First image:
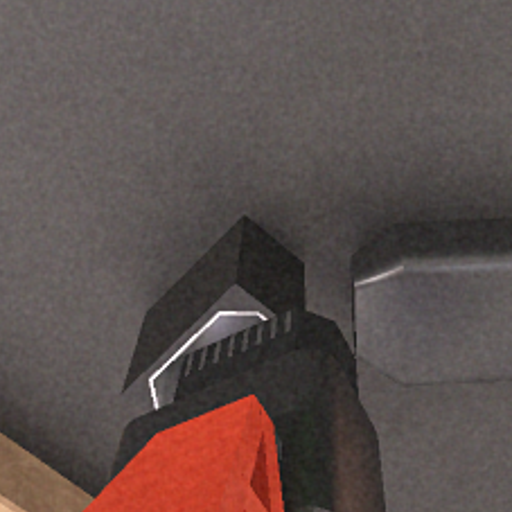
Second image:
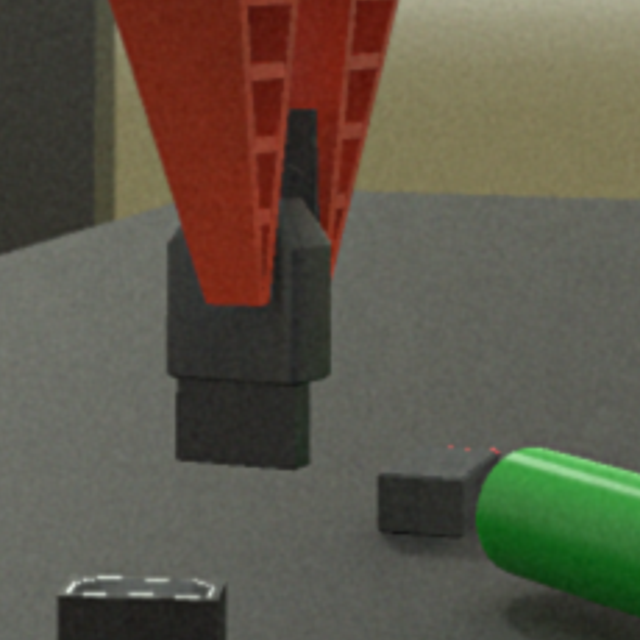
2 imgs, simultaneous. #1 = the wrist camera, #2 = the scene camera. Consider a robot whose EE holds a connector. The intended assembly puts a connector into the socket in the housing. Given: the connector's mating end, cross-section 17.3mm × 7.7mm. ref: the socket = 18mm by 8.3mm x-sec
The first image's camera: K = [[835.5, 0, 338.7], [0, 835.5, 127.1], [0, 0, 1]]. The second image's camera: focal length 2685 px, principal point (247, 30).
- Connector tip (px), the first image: (258, 360)
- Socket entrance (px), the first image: (212, 367)
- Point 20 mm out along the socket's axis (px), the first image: (194, 491)
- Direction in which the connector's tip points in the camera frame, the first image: [-0.03, -0.32, 0.95]
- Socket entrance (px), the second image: (142, 587)
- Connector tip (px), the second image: (247, 462)
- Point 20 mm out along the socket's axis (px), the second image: (143, 434)
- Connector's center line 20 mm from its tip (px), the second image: (248, 309)
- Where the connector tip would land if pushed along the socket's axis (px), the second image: (246, 583)
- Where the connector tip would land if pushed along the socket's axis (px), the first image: (264, 277)
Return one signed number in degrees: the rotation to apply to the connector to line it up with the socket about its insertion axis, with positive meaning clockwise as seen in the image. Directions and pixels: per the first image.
-21
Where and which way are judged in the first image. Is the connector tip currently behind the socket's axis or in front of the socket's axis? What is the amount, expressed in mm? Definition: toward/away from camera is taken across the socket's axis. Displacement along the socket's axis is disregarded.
In front, 12.9 mm
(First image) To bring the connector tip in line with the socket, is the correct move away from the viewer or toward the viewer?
Away
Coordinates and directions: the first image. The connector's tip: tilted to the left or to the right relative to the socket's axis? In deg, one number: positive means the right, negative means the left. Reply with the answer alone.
1
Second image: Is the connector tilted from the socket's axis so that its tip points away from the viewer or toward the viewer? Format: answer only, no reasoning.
Toward
